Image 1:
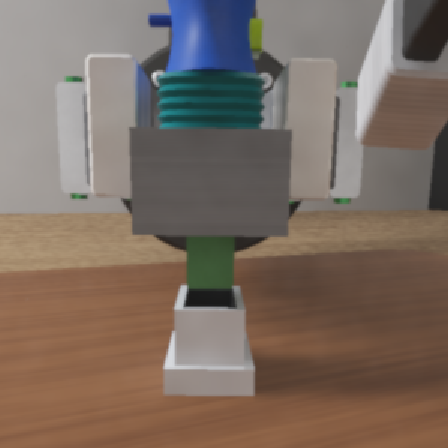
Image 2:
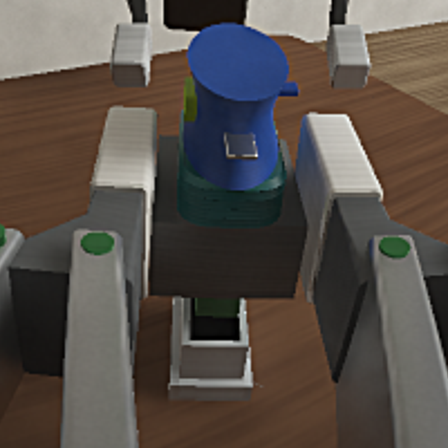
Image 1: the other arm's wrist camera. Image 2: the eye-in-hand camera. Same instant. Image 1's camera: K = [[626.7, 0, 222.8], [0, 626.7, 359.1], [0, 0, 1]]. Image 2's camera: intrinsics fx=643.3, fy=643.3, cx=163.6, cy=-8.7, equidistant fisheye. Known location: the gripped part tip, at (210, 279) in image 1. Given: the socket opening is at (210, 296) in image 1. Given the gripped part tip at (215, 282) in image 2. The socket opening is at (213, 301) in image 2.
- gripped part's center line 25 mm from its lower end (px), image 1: (211, 156)
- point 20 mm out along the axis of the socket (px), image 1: (211, 202)
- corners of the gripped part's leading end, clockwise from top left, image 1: (191, 272), (229, 272), (232, 288), (187, 288)
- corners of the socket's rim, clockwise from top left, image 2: (192, 268), (232, 269), (238, 339), (192, 338)
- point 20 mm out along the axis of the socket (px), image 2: (221, 234)
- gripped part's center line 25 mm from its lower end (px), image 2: (224, 193)
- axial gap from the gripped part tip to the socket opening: 4 mm
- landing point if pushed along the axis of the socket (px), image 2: (213, 295)
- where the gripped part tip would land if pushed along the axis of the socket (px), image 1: (210, 298)
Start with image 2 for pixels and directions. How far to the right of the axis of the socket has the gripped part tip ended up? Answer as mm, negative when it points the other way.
0
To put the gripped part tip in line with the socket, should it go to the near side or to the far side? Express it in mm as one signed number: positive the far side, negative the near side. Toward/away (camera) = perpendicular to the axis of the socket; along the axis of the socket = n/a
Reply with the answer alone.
-2
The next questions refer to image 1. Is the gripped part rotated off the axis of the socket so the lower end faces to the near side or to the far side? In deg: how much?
0.0°
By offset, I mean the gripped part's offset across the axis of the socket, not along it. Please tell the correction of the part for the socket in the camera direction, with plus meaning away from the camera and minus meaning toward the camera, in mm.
+2 mm
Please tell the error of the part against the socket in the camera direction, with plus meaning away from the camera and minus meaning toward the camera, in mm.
-2 mm
